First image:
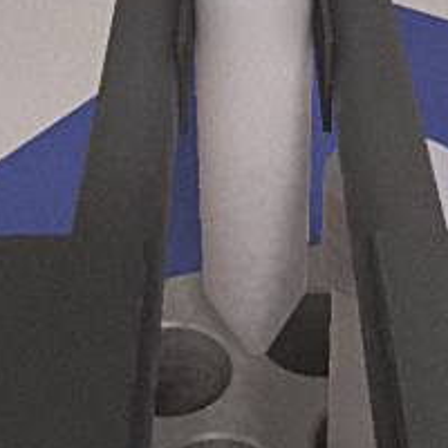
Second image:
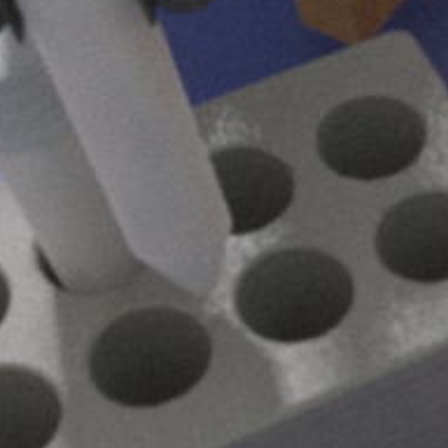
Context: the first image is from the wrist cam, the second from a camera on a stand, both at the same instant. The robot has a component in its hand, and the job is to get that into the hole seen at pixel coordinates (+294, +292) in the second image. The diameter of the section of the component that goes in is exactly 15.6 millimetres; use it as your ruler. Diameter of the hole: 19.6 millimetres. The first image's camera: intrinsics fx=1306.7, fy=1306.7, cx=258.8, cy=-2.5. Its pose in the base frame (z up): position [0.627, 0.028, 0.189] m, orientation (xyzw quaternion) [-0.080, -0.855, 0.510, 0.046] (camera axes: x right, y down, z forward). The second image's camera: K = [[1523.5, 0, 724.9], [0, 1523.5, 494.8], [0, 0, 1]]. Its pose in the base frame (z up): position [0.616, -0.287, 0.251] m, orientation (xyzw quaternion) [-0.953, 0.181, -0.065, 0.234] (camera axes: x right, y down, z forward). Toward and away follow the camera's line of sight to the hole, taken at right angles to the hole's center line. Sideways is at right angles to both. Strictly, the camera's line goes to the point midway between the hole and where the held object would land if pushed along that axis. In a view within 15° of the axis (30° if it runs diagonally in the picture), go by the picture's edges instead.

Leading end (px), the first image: (255,345)
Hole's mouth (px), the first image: (169,367)
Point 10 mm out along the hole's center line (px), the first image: (167,318)
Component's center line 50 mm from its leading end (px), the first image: (254,85)
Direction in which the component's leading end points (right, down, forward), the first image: [0.00, 0.85, 0.53]
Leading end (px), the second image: (203,287)
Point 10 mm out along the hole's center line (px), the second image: (280,255)
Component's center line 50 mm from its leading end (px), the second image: (105,49)
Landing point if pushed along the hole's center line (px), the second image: (210,303)
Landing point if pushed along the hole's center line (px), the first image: (256,367)
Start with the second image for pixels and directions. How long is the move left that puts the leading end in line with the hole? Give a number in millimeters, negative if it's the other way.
-13.1
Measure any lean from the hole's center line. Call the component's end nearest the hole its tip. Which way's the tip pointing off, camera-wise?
Toward the camera.
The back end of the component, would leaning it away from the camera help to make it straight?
No
